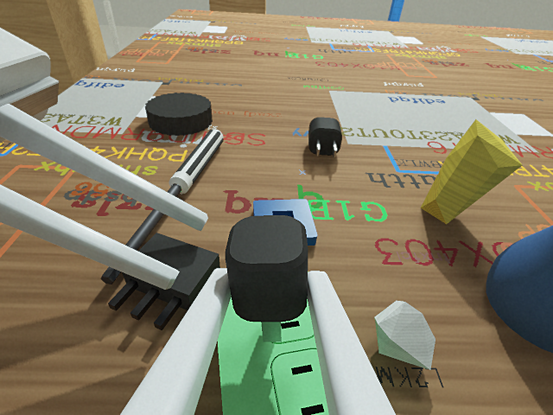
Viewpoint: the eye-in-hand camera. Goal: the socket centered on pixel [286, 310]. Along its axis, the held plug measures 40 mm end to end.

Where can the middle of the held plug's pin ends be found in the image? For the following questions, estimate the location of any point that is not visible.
(272, 325)
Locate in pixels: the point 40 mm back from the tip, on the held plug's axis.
(266, 237)
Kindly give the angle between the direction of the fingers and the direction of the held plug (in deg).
67.7°
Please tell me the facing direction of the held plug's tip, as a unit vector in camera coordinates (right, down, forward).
[0.04, 0.84, 0.54]
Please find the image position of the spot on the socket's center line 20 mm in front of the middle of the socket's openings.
(290, 278)
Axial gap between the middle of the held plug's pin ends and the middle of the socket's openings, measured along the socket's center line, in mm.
6.1 mm
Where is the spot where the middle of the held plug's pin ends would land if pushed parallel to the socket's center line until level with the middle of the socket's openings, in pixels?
(272, 334)
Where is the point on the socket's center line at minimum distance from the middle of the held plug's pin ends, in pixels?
(287, 301)
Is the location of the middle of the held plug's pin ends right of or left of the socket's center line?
Left
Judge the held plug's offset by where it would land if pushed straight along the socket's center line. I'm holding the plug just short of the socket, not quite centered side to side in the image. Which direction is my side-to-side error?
Leftward.
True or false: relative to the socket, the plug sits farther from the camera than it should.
False
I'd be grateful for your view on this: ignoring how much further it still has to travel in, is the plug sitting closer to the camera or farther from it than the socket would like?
closer
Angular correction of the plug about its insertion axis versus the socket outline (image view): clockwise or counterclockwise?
counterclockwise
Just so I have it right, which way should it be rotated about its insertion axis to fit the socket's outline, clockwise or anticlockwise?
Anticlockwise
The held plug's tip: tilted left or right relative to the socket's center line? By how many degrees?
Right, 5.8°
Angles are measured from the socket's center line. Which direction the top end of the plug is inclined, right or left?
It is inclined to the left.
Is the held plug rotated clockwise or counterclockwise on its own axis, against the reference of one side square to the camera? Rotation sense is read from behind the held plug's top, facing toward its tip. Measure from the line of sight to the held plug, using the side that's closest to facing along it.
Clockwise
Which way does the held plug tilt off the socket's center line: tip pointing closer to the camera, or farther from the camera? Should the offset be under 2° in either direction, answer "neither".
Closer
